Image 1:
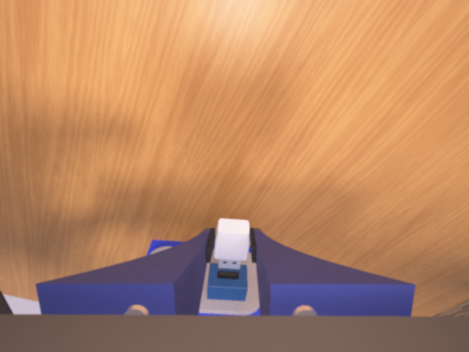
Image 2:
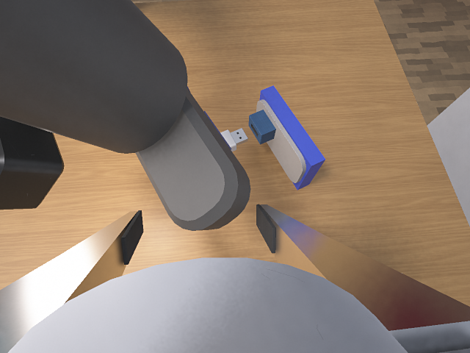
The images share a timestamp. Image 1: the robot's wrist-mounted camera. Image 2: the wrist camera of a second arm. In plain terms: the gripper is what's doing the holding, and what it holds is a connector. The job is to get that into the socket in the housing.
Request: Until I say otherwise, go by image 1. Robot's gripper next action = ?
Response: It's lined up and straight, so guide it straight in.

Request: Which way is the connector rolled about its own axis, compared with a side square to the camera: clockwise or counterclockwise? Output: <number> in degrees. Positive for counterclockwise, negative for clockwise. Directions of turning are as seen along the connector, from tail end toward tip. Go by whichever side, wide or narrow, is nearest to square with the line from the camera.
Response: 4
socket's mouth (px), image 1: (228, 274)
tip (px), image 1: (229, 265)
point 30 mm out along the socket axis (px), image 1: (231, 241)
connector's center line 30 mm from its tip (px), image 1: (233, 229)
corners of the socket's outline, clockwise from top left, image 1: (217, 270), (238, 271), (238, 279), (217, 278)
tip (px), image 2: (244, 134)
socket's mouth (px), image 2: (254, 130)
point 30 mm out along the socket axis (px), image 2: (223, 143)
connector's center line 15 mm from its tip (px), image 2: (229, 141)
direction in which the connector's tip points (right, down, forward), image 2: [0.90, -0.40, 0.17]
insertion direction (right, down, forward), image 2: [0.90, -0.40, 0.17]
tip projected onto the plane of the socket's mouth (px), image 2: (254, 130)
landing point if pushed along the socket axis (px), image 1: (228, 274)
